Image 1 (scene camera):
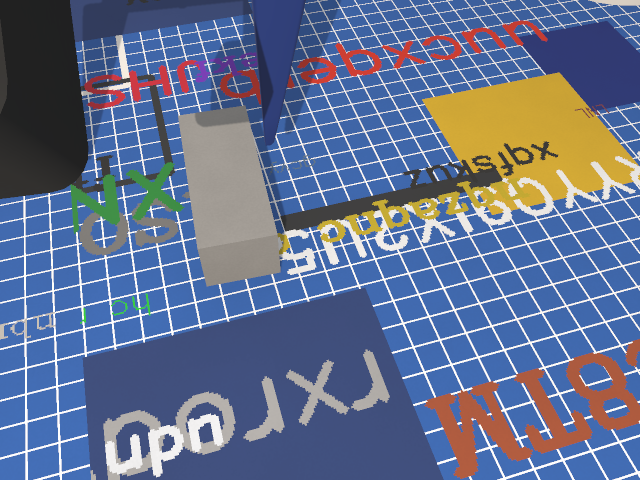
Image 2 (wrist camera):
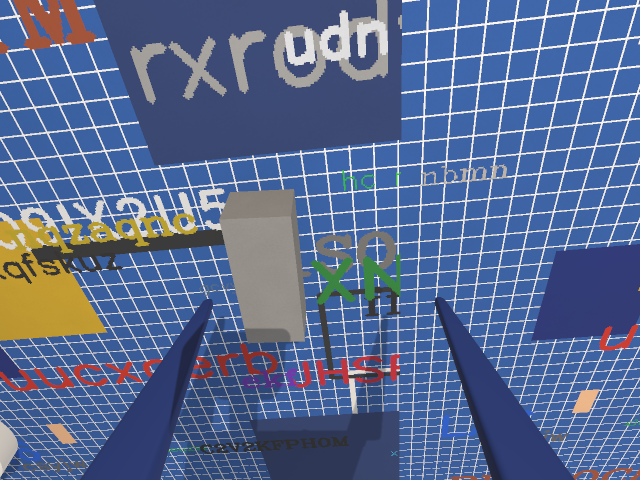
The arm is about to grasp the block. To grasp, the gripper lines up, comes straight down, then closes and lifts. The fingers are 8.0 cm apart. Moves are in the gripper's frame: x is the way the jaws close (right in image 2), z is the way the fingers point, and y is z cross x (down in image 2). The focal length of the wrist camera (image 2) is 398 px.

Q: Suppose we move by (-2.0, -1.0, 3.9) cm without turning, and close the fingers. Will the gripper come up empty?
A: No

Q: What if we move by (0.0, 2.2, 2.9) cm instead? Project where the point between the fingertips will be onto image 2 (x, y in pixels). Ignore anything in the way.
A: (323, 293)

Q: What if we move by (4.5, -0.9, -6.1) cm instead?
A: (531, 462)
